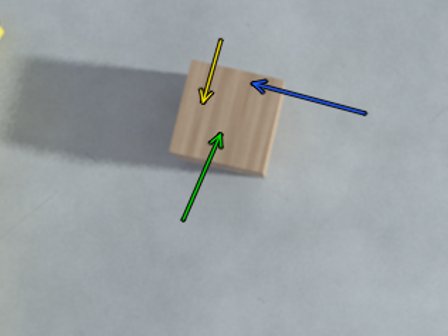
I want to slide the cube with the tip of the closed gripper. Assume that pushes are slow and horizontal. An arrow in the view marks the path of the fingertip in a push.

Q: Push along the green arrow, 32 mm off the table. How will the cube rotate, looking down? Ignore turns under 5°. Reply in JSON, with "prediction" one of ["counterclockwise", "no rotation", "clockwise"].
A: {"prediction": "no rotation"}
